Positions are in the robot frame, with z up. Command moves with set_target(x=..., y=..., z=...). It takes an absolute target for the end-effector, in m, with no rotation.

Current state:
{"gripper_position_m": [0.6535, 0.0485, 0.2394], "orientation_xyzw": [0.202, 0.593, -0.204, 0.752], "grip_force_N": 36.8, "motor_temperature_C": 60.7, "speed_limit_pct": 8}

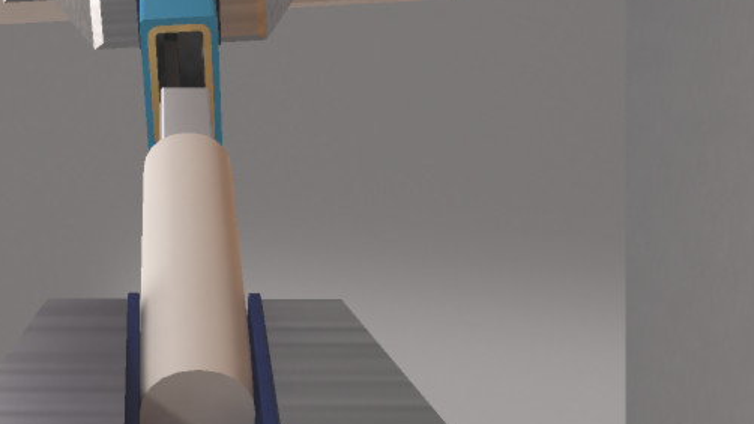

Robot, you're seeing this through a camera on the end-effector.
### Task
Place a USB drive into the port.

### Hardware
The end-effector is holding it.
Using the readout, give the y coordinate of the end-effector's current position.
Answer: 0.0485 m
